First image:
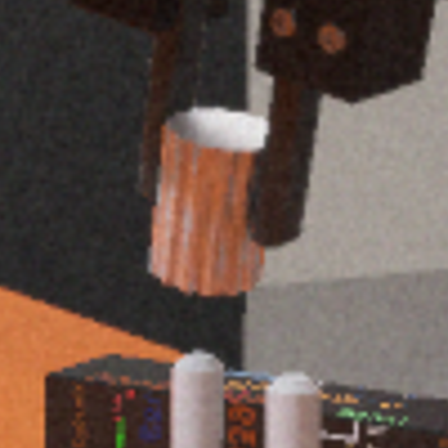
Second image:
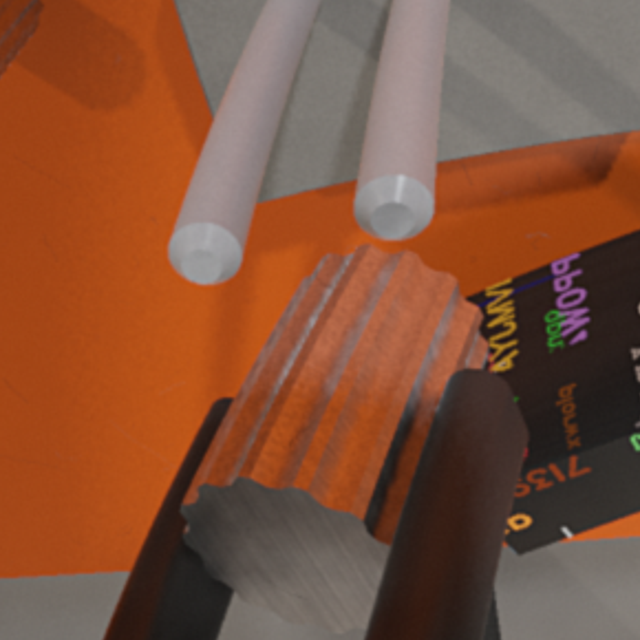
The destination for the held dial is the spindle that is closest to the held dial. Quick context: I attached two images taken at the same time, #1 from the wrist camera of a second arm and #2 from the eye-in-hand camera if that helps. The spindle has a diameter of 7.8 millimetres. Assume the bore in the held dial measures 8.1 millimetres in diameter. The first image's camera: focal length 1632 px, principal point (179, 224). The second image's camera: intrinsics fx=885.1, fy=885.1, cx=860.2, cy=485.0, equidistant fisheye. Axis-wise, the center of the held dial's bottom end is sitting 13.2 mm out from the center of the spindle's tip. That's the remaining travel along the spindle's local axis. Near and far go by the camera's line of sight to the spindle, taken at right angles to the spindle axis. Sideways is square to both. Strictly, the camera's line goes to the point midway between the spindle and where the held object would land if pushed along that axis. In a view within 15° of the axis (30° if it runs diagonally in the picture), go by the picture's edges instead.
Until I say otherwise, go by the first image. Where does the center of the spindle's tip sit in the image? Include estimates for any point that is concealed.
(198, 355)

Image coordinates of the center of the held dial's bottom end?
(205, 270)

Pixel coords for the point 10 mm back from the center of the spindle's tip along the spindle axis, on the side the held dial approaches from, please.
(199, 292)

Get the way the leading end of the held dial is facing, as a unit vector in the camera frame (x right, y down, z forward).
[-0.11, 0.91, 0.40]

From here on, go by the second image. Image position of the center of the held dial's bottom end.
(390, 330)

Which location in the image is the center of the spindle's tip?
(392, 220)

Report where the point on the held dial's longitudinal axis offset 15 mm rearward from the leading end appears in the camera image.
(330, 467)

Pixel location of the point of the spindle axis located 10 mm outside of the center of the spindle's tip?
(387, 293)

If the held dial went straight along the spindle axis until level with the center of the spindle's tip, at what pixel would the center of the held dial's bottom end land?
(396, 230)

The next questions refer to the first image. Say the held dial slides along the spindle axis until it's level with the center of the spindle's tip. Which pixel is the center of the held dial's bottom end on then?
(204, 354)

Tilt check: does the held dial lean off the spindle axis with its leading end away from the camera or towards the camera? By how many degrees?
16.2° away

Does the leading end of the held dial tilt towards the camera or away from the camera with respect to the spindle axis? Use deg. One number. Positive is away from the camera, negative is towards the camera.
16.2

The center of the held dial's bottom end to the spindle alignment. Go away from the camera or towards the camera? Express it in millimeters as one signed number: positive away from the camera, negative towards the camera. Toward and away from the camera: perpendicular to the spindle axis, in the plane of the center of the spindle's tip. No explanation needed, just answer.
-1

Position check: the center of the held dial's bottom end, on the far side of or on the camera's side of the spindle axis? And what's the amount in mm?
1 mm to the far side

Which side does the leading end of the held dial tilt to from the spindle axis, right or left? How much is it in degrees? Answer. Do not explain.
6.0° left

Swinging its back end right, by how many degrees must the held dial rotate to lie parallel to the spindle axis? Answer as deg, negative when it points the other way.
-6.0

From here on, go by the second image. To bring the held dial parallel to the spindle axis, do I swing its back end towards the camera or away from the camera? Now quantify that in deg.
2.2° away
